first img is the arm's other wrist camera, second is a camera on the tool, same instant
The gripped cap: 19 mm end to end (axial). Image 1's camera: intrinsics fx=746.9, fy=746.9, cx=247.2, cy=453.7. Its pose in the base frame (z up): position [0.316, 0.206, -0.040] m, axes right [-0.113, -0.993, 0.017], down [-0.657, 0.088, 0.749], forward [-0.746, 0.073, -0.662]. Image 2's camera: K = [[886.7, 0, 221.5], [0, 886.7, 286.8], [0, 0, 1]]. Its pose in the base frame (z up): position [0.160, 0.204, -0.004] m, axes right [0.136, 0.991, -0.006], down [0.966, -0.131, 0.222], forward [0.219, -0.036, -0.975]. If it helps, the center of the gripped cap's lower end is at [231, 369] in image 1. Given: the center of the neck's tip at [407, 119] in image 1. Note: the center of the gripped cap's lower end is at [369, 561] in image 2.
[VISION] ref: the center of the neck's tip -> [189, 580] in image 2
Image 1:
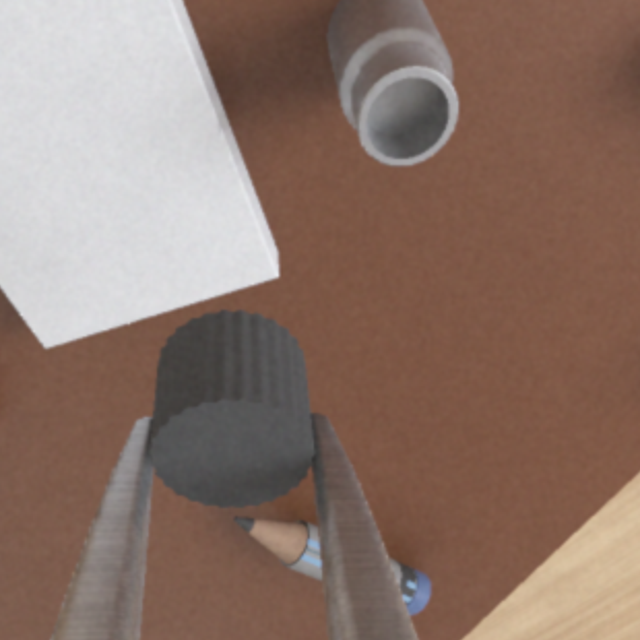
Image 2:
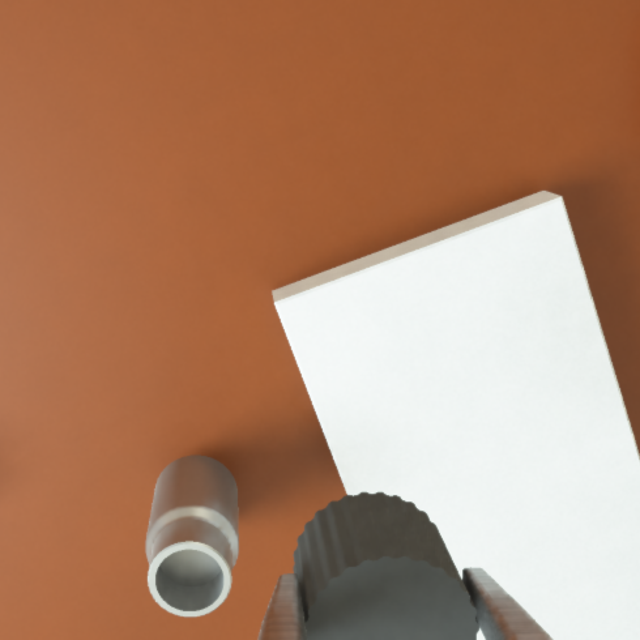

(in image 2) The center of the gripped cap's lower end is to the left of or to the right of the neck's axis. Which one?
Right
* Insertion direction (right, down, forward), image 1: [-0.02, -0.75, 0.66]
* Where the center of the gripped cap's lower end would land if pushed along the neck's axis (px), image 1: [231, 245]
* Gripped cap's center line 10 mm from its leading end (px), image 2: [379, 597]
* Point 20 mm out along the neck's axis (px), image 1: [428, 179]
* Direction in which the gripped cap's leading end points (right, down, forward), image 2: [0.01, -0.22, 0.98]
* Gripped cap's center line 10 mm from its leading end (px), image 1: [232, 412]
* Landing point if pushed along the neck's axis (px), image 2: [340, 466]
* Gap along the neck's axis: 36 mm
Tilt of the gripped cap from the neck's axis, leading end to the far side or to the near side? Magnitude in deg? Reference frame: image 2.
0°
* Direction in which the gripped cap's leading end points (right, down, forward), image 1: [-0.02, -0.75, 0.66]
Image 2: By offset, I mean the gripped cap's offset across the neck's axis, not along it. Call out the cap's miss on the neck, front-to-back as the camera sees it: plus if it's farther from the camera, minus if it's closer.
-22 mm
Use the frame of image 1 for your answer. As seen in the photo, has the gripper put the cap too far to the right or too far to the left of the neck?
It has put it too far to the left.
